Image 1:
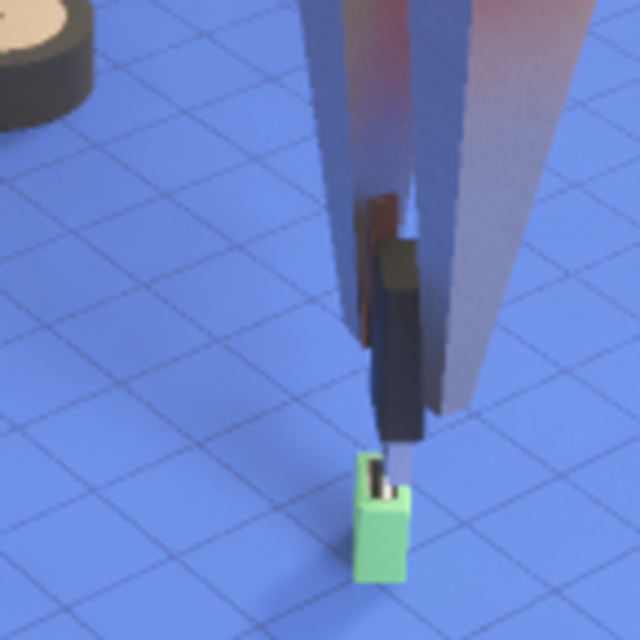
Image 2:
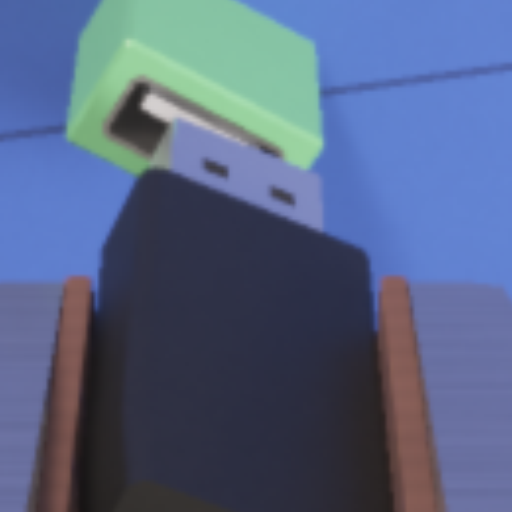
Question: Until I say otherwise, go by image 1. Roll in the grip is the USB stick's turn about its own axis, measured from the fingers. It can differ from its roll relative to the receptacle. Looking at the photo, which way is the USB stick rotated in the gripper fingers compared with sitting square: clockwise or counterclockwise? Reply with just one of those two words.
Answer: clockwise

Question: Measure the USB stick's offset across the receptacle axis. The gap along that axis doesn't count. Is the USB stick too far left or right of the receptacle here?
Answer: right

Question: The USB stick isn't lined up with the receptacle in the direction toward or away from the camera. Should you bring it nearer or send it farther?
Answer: Farther

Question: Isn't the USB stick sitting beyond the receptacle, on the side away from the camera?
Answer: No

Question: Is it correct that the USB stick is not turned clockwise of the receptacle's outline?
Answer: Yes

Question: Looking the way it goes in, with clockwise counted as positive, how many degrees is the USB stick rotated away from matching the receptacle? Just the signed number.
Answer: -5.5

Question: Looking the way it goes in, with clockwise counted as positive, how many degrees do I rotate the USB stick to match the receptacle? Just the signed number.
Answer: +5.5
